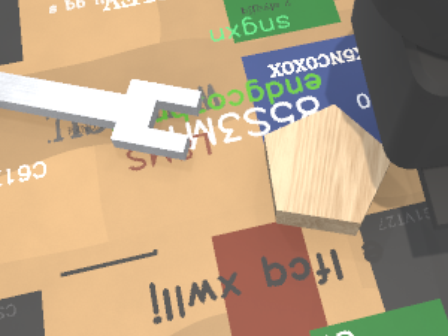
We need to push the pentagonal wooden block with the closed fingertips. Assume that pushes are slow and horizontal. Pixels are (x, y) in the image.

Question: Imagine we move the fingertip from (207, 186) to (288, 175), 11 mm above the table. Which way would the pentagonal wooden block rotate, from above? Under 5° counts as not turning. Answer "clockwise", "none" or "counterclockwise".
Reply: none
